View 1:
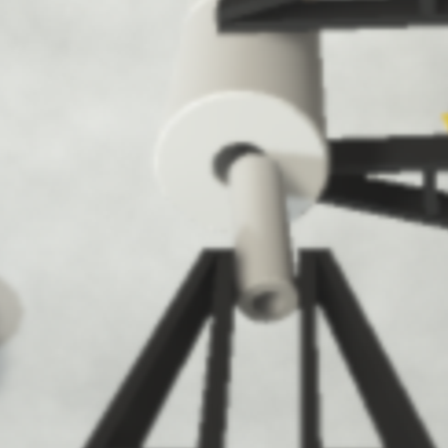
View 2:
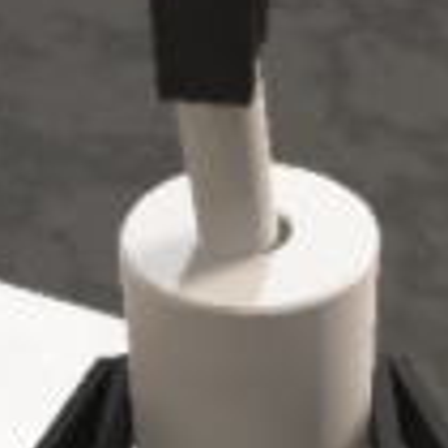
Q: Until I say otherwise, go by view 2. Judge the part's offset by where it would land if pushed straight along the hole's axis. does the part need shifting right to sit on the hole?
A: yes

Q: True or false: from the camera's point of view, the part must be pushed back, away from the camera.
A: True

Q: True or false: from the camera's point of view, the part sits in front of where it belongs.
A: True

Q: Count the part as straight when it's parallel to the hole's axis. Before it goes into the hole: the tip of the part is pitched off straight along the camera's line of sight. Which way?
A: Away from the lens

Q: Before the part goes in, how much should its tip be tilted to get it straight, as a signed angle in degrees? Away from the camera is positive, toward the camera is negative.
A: -5°

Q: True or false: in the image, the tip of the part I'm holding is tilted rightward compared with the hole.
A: True

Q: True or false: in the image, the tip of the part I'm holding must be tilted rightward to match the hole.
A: False
